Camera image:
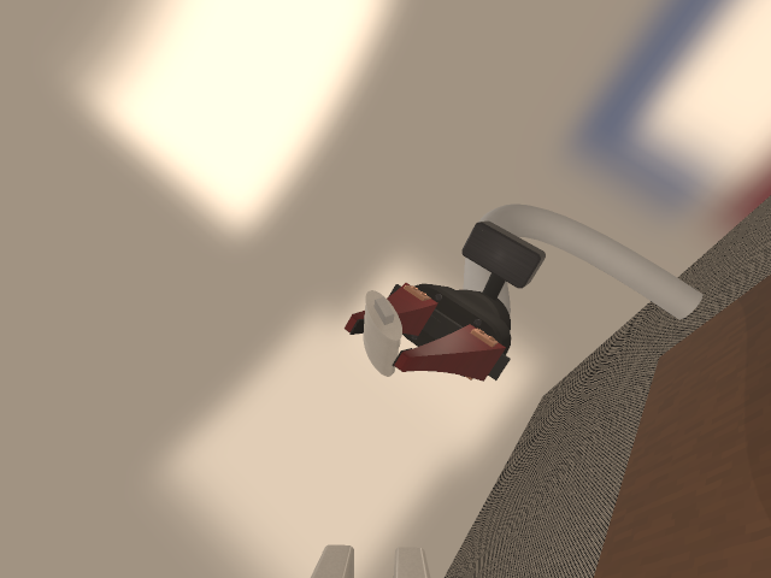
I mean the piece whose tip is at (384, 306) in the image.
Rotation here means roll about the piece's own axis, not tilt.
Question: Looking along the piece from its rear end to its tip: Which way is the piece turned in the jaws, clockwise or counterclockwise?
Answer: Counterclockwise
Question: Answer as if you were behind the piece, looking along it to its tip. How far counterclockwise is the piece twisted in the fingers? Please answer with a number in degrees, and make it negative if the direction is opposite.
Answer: +25
